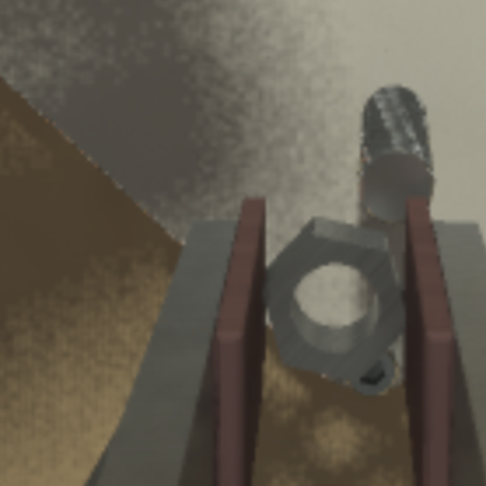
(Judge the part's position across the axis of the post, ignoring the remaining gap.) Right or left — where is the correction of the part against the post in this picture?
Right
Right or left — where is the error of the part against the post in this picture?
Left
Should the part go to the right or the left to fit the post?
It should go to the right.
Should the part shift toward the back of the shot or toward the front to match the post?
Toward the front
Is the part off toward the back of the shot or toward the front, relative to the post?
Toward the back
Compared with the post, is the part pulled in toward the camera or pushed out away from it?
Pushed out
